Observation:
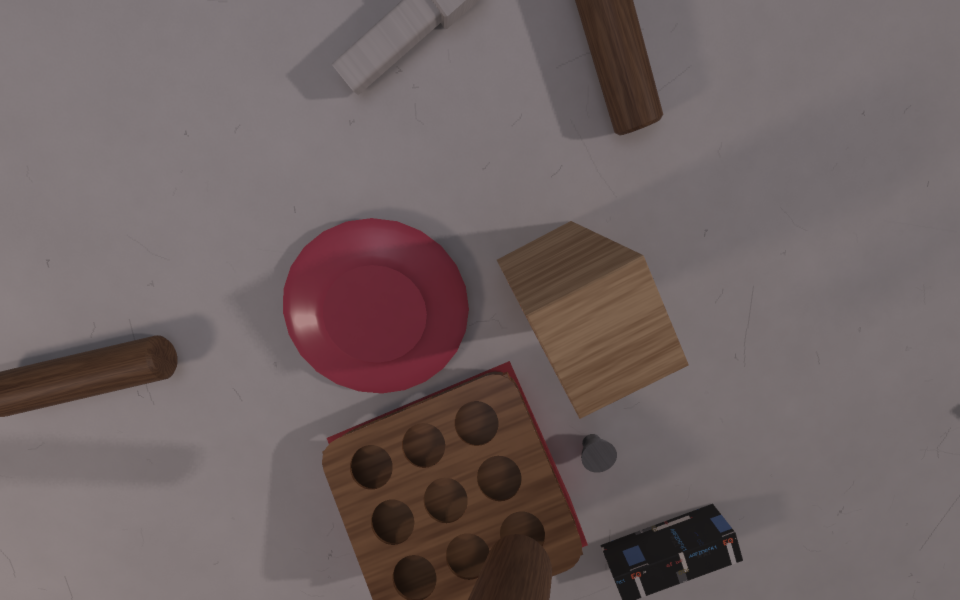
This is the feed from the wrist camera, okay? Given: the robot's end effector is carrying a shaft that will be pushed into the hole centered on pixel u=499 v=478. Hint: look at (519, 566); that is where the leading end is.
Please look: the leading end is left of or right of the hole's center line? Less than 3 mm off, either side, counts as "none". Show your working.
Leading end at (519, 566), hole at (499, 478)
Gap along the axis ≈ 81.8 mm
Pushed straight in, it lands at (518, 491)
Its miss has a component of 19.6 px right
Scale that way ≈ 1.86 px/mm
Offset = 19.6 / 1.86 = 10.5 mm
Answer: Right
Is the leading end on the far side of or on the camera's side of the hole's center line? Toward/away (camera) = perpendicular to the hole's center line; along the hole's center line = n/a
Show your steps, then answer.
Leading end at (519, 566), hole at (499, 478)
Gap along the axis ≈ 81.8 mm
Pushed straight in, it lands at (518, 491)
Its miss has a component of 11.1 px away from the camera
Scale that way ≈ 1.89 px/mm
Offset = 11.1 / 1.89 = 5.9 mm
Answer: Far side
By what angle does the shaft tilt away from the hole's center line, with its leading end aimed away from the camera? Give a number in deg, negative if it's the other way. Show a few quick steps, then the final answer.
Leading end at (519, 566)
20 mm back along its center line: (512, 592)
If it were straight, that would be at (519, 597)
The difference has a component of 3.9 px towards the camera
At about 3.18 px/mm, that's 3.9 / 3.18 = 1.2 mm
Its back end leans asin(1.2 / 20) = 3° that way, so its leading end points away from the camera
Answer: 3
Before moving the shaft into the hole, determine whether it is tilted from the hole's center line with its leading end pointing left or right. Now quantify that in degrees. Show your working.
Leading end at (519, 566)
20 mm back along its center line: (512, 592)
If it were straight, that would be at (519, 597)
The difference has a component of 7.8 px left
At about 3.09 px/mm, that's 7.8 / 3.09 = 2.5 mm
Its back end leans asin(2.5 / 20) = 7° that way, so its leading end points right
Answer: Right, 7 deg
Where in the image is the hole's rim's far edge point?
(498, 501)
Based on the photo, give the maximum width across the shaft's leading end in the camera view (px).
60 px
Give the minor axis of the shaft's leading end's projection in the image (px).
53 px
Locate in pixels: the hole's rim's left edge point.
(476, 476)
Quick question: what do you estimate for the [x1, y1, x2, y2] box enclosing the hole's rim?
[476, 455, 521, 501]
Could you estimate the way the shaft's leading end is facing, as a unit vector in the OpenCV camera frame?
[0.20, 0.13, 0.97]
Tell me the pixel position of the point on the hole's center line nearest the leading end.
(491, 547)
